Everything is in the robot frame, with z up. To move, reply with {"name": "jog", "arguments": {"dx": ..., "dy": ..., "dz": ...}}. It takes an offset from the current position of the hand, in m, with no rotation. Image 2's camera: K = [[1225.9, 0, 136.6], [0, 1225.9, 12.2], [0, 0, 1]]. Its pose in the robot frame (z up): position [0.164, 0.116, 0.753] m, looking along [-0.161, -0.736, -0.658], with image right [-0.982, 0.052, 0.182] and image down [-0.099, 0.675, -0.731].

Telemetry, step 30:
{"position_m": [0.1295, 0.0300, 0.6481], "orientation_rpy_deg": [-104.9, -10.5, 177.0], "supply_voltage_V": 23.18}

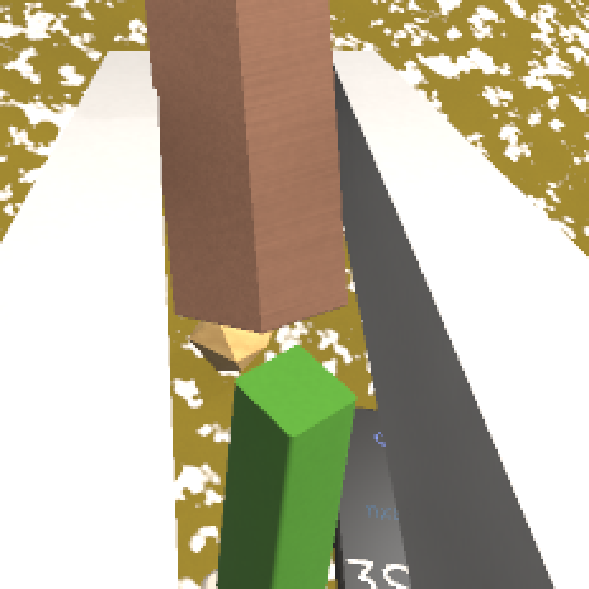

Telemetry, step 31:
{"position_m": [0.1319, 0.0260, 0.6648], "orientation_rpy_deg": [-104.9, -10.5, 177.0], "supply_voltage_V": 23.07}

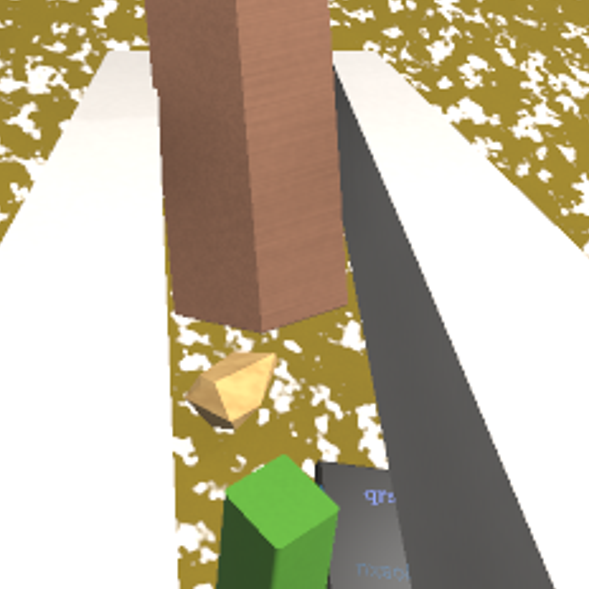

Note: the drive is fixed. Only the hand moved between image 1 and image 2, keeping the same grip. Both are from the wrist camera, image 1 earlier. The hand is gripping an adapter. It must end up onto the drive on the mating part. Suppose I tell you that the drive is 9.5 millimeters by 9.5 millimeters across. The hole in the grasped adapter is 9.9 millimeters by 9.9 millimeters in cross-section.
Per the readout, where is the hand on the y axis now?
0.0260
